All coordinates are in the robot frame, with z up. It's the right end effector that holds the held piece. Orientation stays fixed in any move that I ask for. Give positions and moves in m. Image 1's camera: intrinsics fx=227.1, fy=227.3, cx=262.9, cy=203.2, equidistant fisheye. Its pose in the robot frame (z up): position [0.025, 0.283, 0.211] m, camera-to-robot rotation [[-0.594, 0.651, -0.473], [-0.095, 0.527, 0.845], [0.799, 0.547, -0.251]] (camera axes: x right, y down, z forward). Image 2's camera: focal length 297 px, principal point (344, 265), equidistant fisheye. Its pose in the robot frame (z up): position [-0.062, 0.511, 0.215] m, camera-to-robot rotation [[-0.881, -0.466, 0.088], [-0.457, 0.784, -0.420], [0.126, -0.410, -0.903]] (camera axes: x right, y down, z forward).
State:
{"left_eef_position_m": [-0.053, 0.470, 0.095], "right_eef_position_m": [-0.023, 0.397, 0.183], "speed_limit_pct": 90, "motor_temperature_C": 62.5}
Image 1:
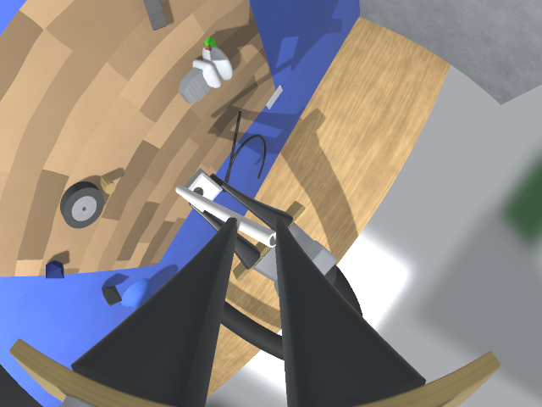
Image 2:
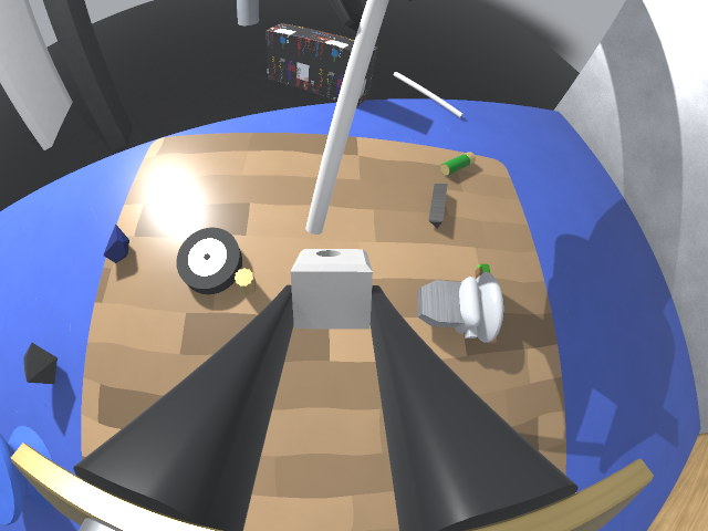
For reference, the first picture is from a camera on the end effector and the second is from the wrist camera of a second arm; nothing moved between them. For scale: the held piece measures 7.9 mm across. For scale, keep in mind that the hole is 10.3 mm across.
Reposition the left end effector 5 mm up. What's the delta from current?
[0.000, 0.000, 0.005]

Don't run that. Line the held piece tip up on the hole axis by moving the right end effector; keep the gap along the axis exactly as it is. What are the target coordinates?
[-0.033, 0.404, 0.196]
